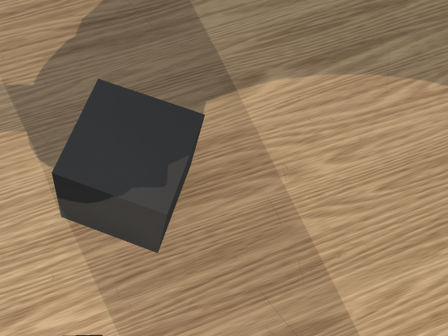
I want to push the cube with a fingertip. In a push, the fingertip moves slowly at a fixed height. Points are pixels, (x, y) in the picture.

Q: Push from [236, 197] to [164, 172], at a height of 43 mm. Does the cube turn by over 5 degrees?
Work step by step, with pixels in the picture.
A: In the picture, it goes mostly left.
The center of mass is at [128, 168]. Projected to the push's height, it's at [129, 159].
The push's line passes through the center of mass.
Pushing left, through the center of mass, slides it with almost no turn.
Answer: No
